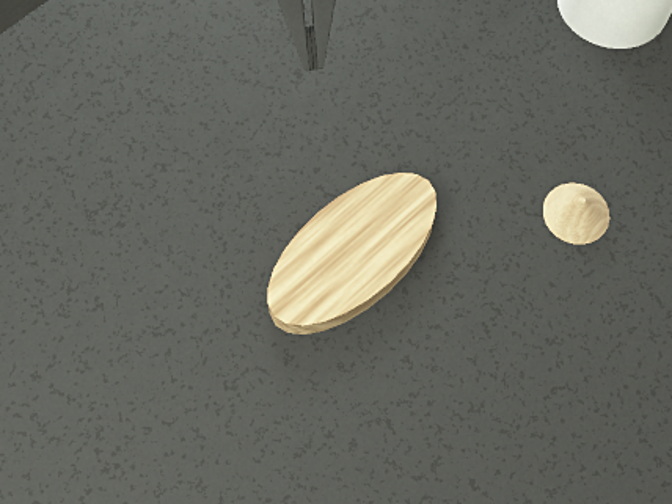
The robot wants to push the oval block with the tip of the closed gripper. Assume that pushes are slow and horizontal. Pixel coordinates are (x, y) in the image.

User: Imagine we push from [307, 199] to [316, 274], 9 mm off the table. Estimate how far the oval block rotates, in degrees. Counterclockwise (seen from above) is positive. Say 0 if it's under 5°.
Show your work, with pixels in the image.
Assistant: In the image, it goes mostly down.
The center of mass is at [353, 251].
The push's line passes left of the center of mass.
Pushing down, left of the center of mass, turns it counterclockwise.
Answer: 27
